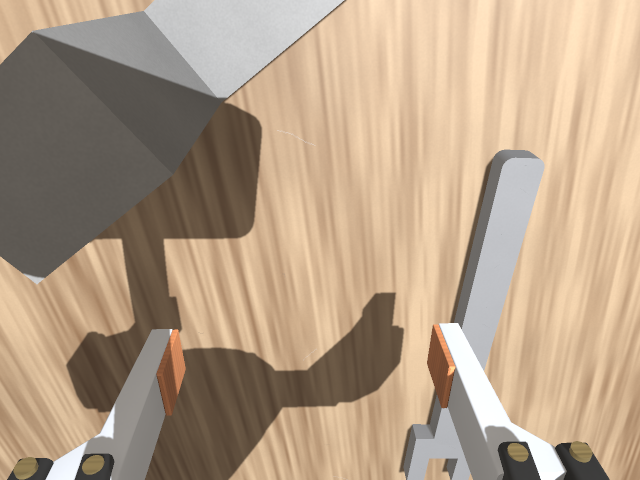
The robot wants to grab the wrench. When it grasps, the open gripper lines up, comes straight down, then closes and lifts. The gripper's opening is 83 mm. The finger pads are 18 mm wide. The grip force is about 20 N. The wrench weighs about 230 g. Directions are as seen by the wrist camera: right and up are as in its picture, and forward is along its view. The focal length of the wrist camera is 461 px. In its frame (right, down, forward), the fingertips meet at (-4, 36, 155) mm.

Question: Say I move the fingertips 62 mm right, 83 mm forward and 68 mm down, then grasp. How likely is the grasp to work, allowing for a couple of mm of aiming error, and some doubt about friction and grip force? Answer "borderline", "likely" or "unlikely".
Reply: borderline

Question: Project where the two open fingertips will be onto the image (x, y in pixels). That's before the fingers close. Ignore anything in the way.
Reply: (351, 442) and (511, 437)

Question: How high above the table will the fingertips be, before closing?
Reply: 7 mm

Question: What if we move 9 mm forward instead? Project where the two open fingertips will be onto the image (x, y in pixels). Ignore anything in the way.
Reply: (190, 342) and (423, 337)

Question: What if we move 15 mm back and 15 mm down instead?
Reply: (167, 412) and (441, 405)

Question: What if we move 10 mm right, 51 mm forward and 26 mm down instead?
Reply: (239, 379) and (424, 374)
